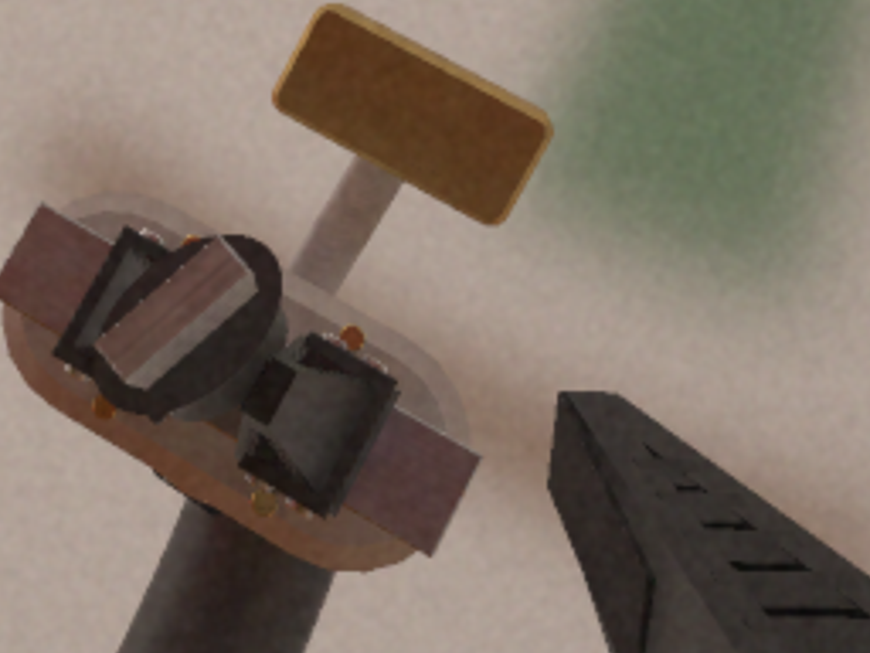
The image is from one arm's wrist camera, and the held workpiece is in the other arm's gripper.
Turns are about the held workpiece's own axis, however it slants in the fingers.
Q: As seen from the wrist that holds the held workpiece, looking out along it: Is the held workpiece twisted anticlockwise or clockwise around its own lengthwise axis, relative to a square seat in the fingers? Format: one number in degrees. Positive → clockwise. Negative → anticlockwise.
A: -19.7
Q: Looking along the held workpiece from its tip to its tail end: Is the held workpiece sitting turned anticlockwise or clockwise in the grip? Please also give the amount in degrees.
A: 19.7° clockwise
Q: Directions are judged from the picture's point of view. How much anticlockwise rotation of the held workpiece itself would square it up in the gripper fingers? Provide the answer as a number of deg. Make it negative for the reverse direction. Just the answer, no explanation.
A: 19.7
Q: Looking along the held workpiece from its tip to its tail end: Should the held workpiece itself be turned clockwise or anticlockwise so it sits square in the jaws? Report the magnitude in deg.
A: 19.7° anticlockwise
